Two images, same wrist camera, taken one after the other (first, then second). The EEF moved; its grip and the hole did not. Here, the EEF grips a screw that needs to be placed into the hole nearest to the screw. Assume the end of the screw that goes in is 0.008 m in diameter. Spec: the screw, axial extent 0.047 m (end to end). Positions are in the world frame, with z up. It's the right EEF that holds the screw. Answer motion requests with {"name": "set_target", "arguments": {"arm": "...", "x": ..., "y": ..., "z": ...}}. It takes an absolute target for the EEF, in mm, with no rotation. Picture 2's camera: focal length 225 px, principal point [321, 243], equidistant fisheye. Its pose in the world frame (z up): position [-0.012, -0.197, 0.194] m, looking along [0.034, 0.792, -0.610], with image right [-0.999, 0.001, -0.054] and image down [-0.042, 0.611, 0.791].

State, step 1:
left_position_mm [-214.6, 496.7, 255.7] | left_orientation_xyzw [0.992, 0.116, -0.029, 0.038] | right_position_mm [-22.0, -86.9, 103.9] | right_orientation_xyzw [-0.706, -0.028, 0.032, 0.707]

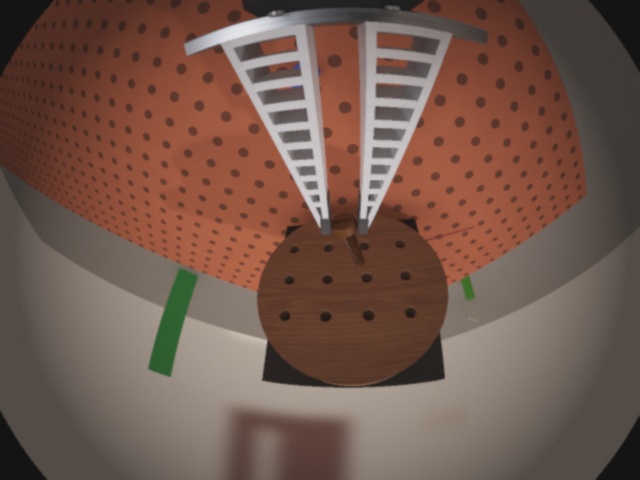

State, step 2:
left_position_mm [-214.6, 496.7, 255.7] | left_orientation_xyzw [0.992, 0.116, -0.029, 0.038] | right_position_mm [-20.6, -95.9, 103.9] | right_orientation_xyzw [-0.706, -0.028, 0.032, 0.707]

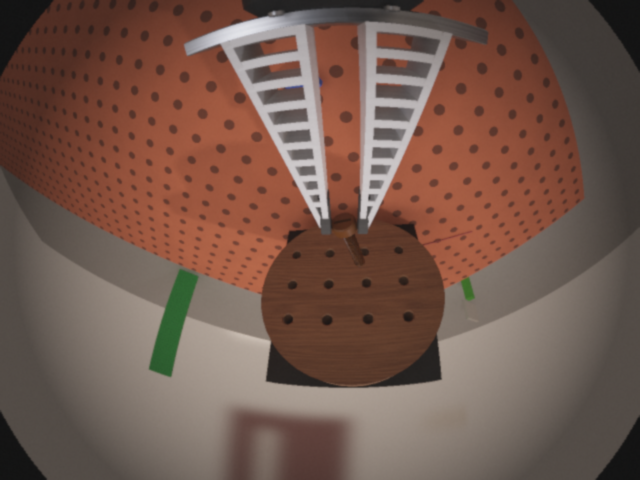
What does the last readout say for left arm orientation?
[0.992, 0.116, -0.029, 0.038]
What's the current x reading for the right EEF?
-20.6 mm
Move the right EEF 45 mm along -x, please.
{"name": "set_target", "arguments": {"arm": "right", "x": -65.6, "y": -95.9, "z": 103.9}}
